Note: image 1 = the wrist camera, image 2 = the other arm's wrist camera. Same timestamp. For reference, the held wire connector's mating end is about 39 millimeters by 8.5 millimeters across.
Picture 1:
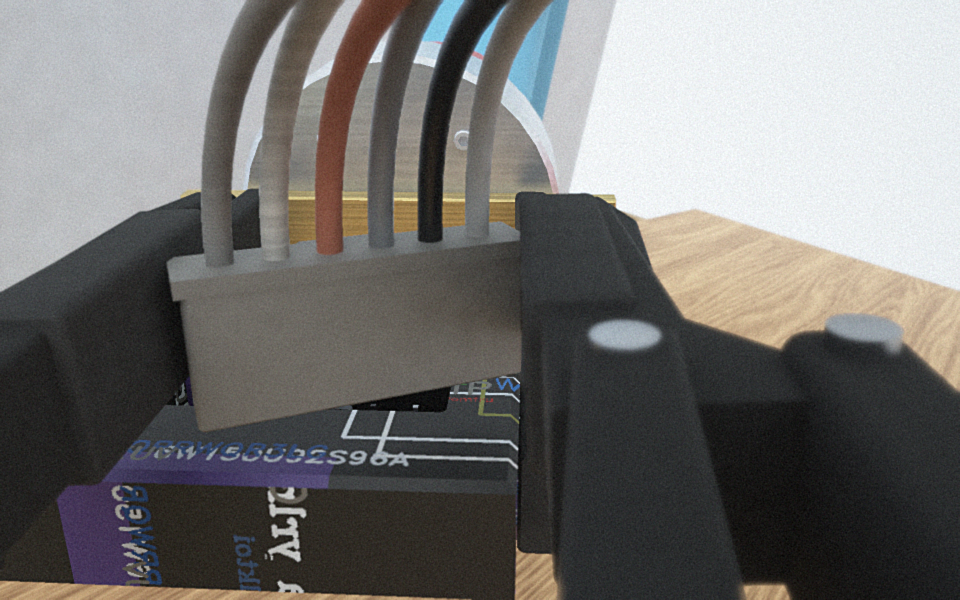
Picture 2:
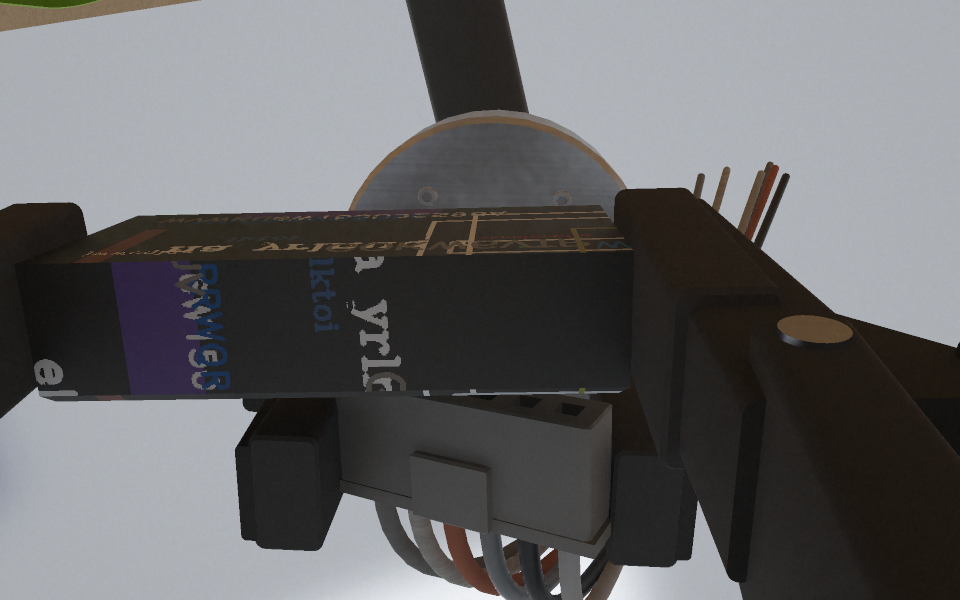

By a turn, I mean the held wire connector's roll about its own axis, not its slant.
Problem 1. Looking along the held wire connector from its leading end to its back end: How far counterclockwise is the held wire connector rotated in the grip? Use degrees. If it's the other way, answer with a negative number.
-25.3
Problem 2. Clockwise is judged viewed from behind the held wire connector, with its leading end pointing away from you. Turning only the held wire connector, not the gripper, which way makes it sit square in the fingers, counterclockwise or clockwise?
Clockwise
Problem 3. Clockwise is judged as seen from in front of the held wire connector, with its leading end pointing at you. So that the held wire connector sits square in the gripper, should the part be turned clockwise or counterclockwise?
Counterclockwise
